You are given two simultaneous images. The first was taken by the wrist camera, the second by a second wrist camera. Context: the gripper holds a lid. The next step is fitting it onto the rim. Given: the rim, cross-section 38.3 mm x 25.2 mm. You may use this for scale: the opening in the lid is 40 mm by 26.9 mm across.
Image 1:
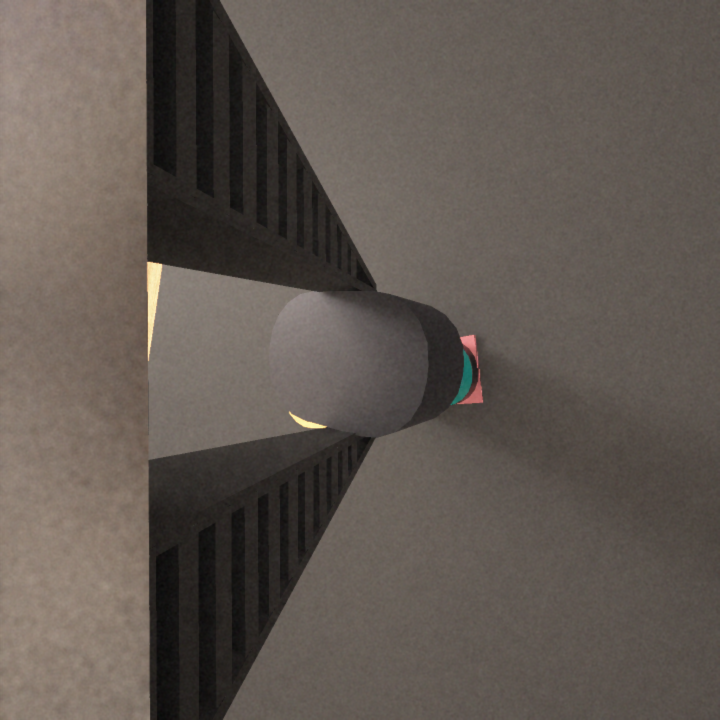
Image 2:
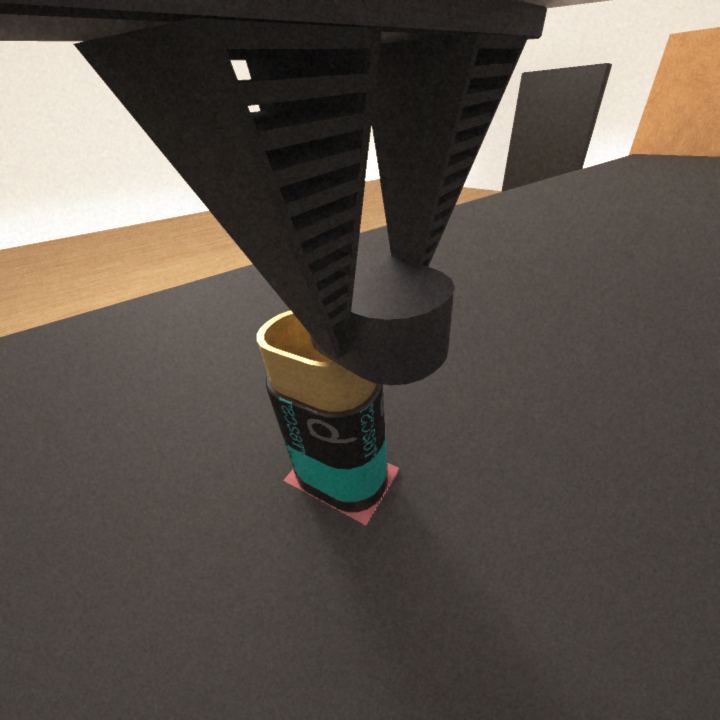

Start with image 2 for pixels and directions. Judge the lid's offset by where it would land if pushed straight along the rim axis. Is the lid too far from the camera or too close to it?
Too close to the camera, by 8.3 mm.
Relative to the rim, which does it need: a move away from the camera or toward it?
away
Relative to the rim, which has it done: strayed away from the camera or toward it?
toward
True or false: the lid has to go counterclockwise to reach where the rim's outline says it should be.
True.
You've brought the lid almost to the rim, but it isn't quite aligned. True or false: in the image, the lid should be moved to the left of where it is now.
True
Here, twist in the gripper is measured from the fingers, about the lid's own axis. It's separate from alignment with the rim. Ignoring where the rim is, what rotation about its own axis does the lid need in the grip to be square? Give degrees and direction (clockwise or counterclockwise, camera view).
6° counterclockwise
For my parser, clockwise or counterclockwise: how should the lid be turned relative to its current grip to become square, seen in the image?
counterclockwise
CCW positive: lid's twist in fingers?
-6°
